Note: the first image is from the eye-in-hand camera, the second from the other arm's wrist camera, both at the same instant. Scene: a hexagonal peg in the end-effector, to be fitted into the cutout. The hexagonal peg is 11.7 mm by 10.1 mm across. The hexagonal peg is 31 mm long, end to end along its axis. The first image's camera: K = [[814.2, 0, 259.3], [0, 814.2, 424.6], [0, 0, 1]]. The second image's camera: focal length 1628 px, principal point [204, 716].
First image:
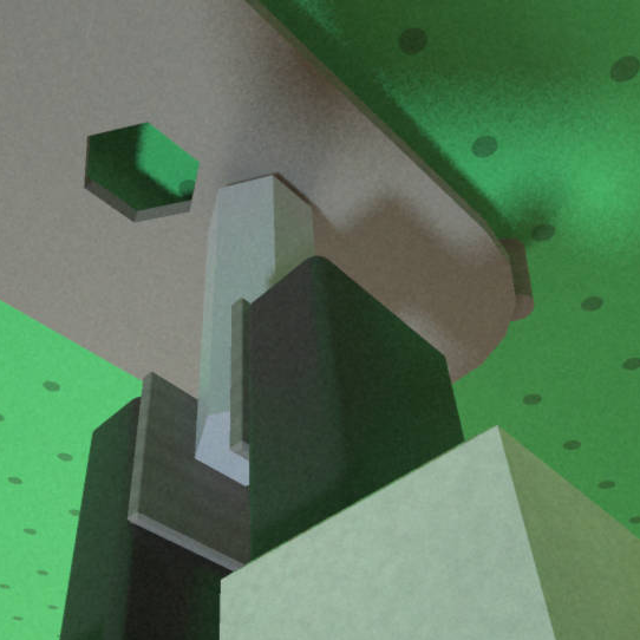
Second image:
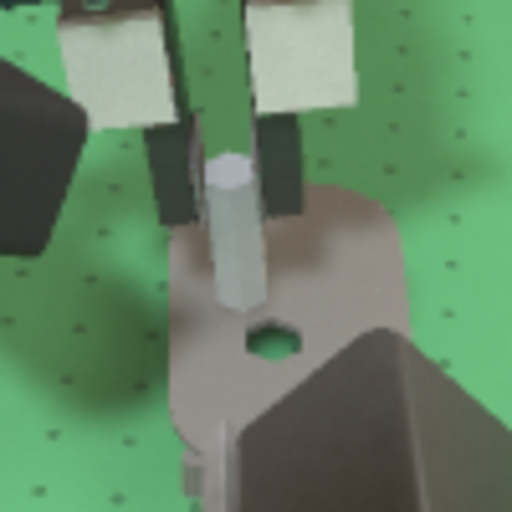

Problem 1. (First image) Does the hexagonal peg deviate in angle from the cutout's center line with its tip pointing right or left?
Left

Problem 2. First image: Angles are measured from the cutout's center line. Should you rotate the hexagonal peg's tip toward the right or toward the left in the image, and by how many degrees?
Toward the right, 3°

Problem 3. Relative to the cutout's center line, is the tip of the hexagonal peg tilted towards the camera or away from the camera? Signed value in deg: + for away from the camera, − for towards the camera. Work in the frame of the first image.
5

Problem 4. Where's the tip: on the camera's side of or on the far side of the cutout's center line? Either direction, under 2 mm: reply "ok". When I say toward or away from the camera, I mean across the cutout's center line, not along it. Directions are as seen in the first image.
ok

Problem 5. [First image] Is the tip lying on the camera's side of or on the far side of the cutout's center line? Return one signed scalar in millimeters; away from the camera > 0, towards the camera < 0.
1.0

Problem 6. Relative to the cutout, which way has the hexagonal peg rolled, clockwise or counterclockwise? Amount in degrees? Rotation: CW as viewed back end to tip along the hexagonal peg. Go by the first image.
1 degree clockwise
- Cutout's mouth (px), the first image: [140, 175]
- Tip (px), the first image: [259, 220]
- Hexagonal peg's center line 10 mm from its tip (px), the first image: [259, 281]
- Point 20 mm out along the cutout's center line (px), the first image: [107, 313]
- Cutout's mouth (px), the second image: [272, 339]
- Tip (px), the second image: [242, 292]
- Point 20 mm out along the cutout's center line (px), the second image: [277, 263]
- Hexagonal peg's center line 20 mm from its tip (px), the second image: [234, 216]
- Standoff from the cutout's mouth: 2.2 mm
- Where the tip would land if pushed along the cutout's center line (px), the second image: [242, 300]
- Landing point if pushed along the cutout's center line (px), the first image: [260, 207]

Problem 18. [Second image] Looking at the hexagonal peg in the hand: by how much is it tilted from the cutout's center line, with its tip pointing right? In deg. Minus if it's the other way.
6

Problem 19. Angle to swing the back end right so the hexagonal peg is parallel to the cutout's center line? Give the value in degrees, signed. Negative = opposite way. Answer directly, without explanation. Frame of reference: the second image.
6

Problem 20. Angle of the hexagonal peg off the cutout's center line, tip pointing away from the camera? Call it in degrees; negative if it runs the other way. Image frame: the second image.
0
